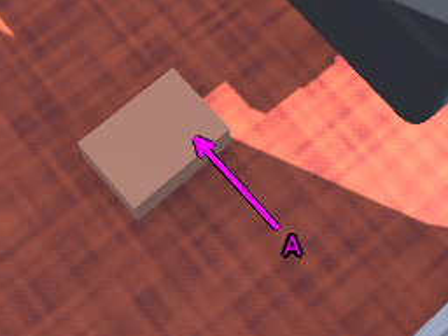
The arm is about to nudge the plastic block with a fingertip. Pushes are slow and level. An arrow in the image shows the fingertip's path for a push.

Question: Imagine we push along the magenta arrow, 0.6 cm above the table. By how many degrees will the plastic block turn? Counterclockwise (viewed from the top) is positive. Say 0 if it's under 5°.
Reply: 32
